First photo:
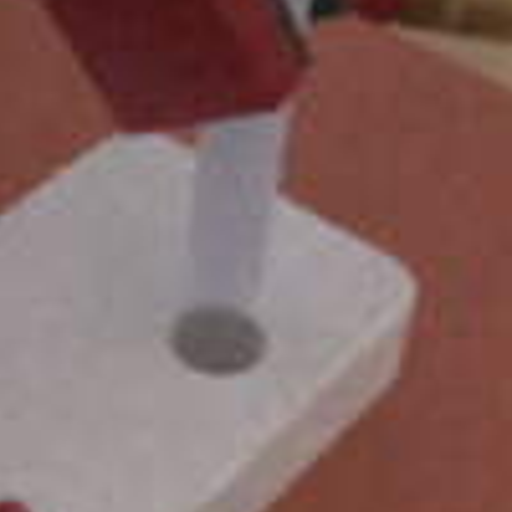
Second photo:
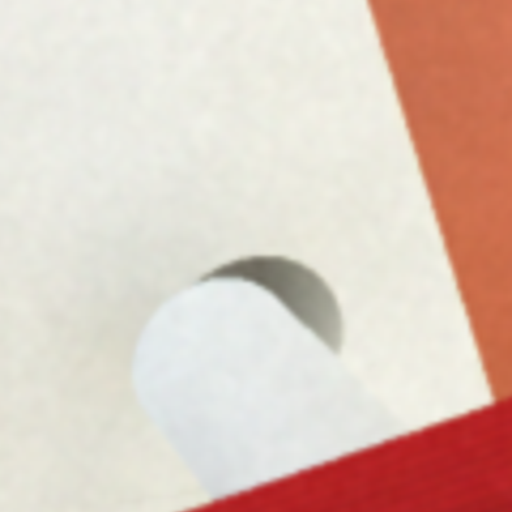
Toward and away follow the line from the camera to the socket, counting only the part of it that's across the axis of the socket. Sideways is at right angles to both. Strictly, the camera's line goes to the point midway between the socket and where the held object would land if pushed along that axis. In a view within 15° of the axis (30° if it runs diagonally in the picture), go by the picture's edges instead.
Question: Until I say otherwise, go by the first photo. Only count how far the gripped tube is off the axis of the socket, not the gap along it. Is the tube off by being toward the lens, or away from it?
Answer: Away from the lens, 4.6 mm.
